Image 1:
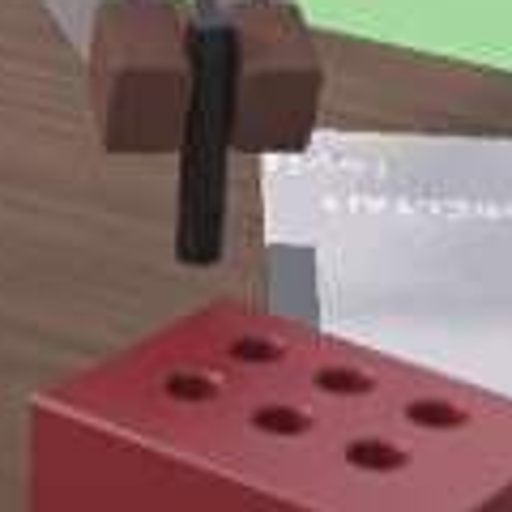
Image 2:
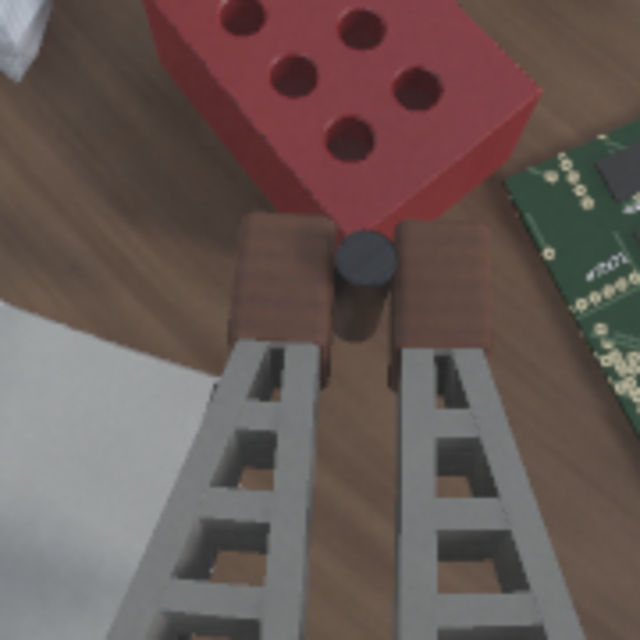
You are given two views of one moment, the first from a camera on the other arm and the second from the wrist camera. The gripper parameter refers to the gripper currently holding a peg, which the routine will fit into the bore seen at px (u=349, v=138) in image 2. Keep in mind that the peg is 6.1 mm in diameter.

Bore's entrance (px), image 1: [257, 348]
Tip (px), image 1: [198, 257]
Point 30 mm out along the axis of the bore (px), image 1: [271, 107]
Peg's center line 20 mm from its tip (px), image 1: [206, 108]
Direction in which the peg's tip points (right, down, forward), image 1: [-0.07, 0.94, 0.33]
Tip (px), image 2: [354, 320]
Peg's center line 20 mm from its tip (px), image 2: [361, 285]
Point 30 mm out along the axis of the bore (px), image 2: [358, 39]
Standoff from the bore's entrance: 0 mm
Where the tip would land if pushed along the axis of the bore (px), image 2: [354, 321]
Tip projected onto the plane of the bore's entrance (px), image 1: [198, 258]

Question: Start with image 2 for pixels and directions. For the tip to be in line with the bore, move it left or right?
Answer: Left

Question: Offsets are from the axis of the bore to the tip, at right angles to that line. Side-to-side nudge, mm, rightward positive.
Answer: -4 mm

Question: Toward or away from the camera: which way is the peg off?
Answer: Toward the camera
